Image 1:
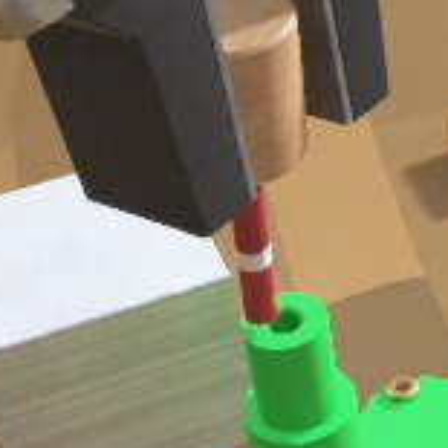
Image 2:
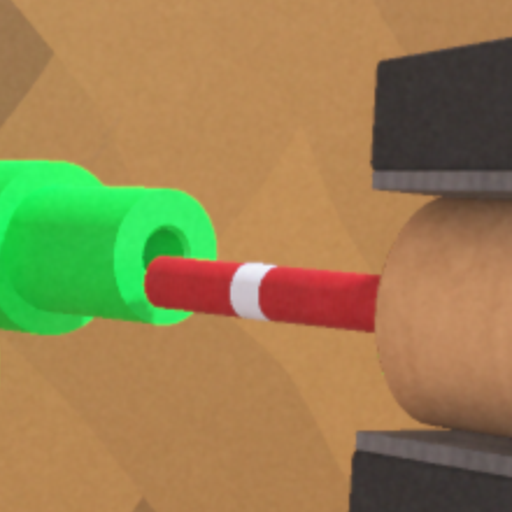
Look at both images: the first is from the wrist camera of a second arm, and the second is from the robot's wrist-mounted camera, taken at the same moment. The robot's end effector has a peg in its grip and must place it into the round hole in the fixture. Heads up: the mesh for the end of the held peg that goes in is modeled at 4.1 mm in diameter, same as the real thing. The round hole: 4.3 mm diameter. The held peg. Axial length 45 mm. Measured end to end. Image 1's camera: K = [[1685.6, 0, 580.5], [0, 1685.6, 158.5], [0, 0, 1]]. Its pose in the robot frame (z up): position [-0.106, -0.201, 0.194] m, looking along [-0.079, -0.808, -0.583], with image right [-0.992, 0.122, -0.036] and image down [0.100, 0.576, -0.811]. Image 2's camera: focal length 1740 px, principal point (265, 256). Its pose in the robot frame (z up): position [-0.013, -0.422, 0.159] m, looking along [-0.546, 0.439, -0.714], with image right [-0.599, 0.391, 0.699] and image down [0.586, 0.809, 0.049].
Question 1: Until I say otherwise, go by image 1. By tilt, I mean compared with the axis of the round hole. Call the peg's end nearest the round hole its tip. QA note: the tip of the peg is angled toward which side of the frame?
Left

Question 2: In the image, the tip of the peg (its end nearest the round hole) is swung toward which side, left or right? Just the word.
left

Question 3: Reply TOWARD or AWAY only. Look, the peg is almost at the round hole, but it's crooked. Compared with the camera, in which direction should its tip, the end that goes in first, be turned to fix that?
TOWARD

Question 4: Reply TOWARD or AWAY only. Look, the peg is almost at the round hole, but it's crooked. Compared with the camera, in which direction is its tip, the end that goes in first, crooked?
AWAY

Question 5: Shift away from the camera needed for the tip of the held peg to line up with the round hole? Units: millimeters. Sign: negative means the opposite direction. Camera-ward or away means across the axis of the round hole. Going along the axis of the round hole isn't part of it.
0

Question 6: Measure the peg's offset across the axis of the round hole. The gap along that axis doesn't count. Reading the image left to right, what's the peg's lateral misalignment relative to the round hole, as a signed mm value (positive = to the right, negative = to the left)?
-3 mm

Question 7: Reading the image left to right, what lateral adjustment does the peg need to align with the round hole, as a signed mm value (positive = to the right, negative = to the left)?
+3 mm
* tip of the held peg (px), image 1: (261, 314)
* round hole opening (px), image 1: (284, 320)
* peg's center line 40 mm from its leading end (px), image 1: (227, 50)
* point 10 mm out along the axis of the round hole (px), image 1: (272, 258)
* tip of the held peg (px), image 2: (162, 282)
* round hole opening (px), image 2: (166, 257)
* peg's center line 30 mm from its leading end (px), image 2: (485, 315)
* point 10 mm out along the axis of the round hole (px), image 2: (254, 263)
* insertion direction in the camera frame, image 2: [-0.70, -0.05, 0.71]
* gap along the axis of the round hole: 2 mm
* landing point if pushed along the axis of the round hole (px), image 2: (148, 280)
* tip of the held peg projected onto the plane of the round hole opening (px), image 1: (263, 324)
